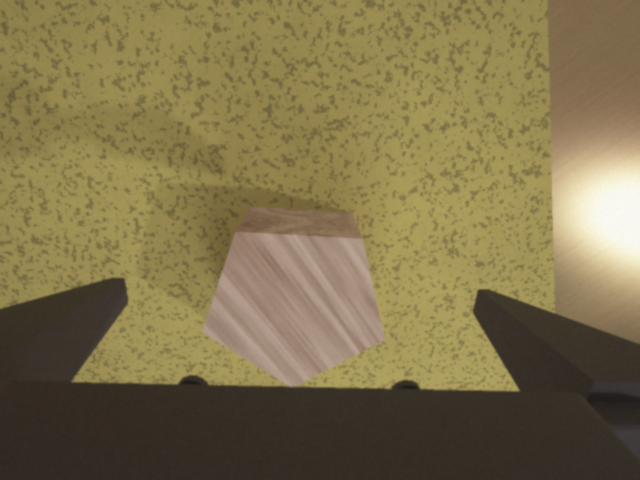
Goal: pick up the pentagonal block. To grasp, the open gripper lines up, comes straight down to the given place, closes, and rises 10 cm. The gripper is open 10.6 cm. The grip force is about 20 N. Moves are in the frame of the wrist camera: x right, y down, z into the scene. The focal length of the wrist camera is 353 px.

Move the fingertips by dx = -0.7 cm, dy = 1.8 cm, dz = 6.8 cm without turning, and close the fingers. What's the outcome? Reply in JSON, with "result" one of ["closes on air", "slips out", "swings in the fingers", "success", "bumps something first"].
{"result": "success"}

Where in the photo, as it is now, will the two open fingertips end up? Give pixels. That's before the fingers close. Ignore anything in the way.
(189, 307) and (402, 313)

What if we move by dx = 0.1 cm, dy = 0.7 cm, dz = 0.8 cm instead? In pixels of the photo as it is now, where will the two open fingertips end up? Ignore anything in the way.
(143, 307) and (467, 316)

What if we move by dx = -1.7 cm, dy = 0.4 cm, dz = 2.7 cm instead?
(120, 289) and (400, 297)

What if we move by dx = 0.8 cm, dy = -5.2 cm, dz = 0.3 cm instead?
(157, 120) and (495, 136)

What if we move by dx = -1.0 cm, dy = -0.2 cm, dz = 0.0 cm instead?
(91, 283) and (441, 293)

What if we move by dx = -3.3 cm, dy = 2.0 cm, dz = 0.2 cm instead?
(21, 355) and (367, 363)

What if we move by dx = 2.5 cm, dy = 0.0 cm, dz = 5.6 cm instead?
(247, 272) and (475, 280)
